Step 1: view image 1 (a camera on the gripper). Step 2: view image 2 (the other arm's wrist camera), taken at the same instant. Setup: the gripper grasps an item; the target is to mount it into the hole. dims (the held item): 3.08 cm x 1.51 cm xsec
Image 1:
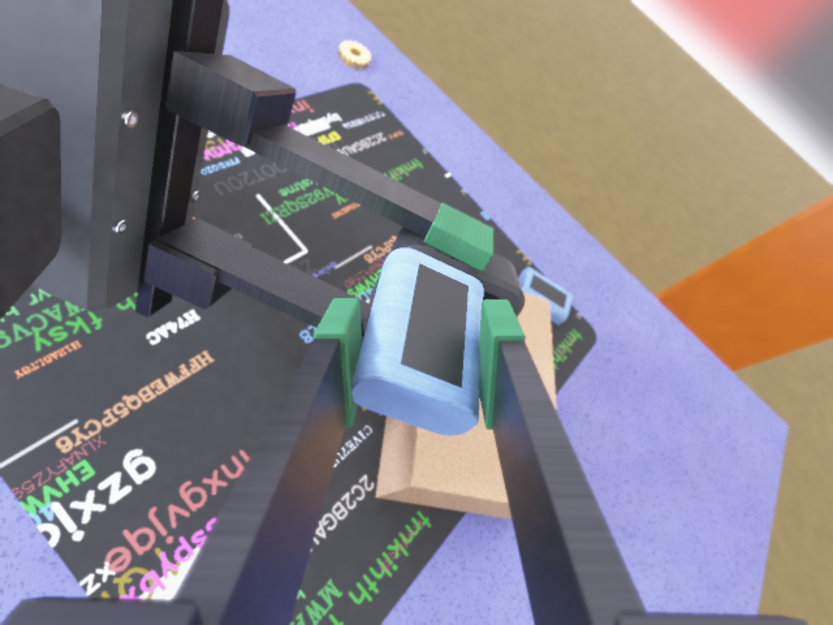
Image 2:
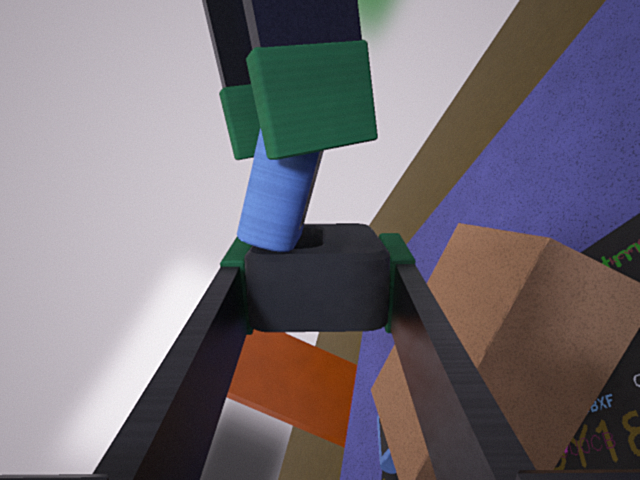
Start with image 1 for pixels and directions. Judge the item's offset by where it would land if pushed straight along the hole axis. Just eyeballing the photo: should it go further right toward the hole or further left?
It should go further right.
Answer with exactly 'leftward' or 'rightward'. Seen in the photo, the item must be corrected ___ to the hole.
rightward
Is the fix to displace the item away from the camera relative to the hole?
Yes
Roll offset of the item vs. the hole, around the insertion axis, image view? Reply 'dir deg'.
cw 3
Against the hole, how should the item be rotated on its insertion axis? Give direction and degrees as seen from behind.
Anticlockwise 3°
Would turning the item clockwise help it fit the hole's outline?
No.
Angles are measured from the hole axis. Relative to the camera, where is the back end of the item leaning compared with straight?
Away from the camera
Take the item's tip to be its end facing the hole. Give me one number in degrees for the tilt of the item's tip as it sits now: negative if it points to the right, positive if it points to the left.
-7°
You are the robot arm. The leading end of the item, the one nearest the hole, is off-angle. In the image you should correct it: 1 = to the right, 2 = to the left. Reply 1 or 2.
2
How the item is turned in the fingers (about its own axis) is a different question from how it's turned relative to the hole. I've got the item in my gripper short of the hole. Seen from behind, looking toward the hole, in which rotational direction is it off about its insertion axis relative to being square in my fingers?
Clockwise
